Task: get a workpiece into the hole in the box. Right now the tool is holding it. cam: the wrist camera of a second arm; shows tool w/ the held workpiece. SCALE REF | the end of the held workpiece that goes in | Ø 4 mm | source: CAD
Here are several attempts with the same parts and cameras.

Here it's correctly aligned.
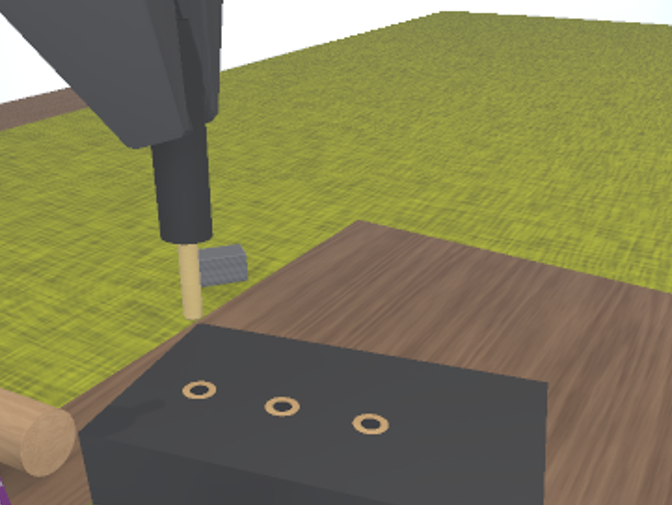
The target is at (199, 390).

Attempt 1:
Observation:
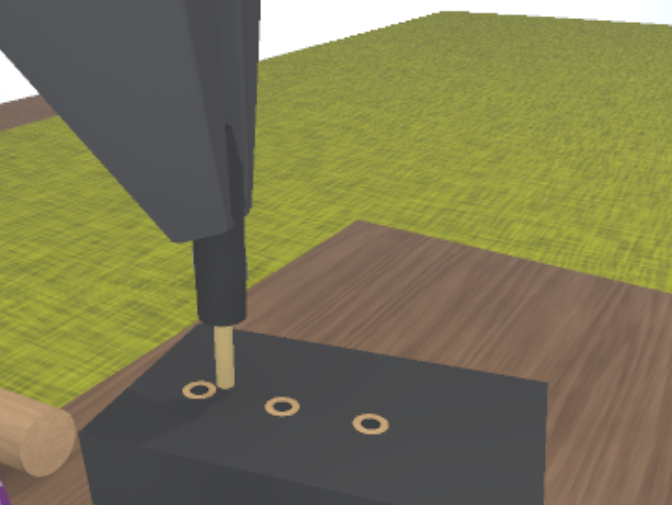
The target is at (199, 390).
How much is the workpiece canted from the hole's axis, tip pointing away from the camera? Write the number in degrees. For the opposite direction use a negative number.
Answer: 2
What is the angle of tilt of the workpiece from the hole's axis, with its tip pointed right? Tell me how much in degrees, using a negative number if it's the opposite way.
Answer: 0
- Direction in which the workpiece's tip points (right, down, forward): [-0.04, 0.82, 0.56]

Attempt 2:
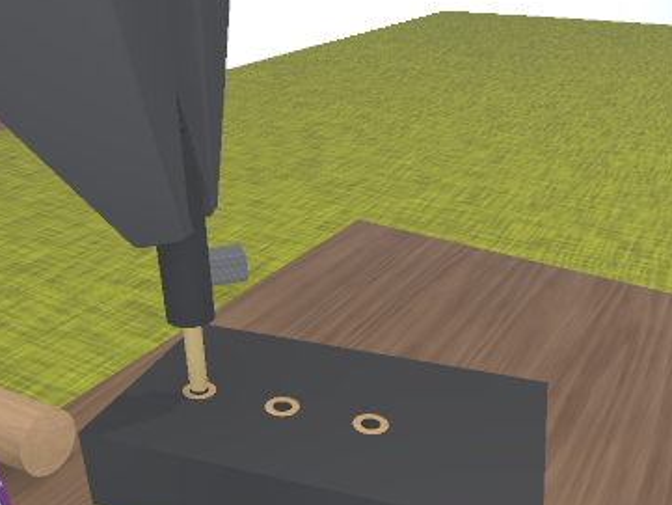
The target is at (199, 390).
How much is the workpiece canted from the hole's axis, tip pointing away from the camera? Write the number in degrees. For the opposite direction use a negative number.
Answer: -1
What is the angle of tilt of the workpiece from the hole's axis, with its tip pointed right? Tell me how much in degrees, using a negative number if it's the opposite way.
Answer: 2
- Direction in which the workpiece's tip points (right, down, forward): [0.01, 0.85, 0.52]

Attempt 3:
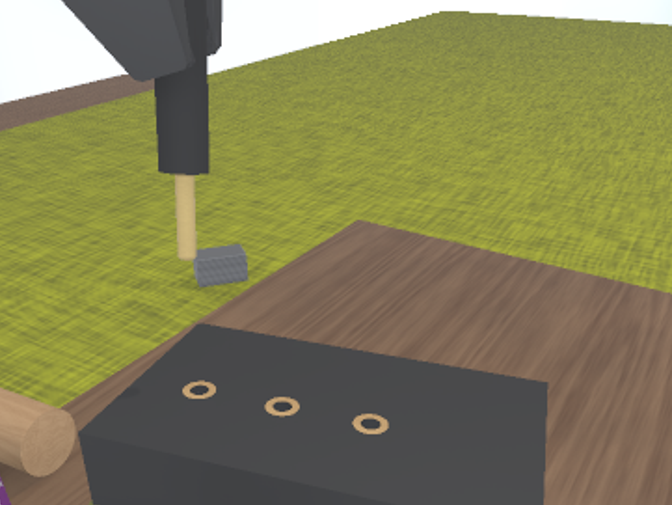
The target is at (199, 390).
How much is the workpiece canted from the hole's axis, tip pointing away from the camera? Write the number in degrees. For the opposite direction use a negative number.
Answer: -8
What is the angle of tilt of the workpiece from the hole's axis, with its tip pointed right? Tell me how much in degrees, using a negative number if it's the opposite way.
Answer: -3
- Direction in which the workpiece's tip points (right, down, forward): [-0.05, 0.91, 0.41]

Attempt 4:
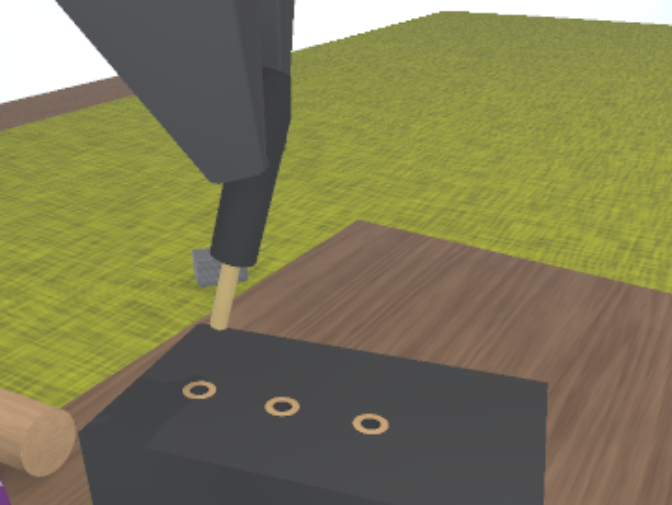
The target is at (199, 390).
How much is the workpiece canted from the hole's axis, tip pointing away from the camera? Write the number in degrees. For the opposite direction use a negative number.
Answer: 4
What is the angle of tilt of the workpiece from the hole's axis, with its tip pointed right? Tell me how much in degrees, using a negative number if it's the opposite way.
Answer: -14
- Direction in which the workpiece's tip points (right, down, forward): [-0.27, 0.80, 0.54]

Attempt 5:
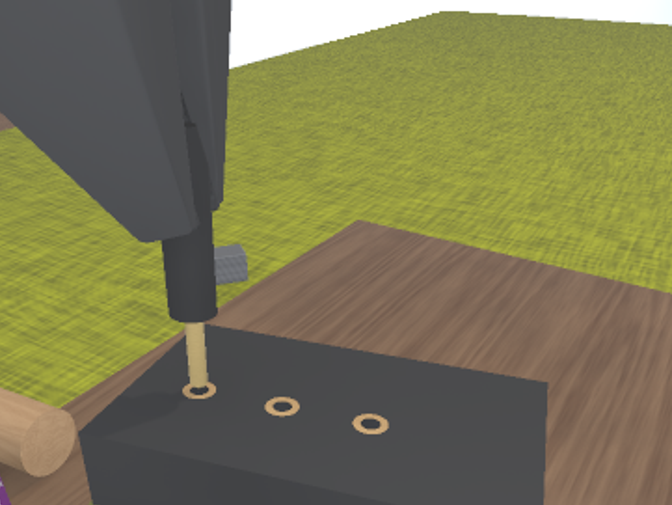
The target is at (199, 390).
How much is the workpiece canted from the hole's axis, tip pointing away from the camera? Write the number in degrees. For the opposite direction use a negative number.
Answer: 0
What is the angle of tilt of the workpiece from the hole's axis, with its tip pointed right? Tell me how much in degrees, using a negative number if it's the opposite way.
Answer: 0
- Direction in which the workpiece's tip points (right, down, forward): [-0.03, 0.85, 0.53]
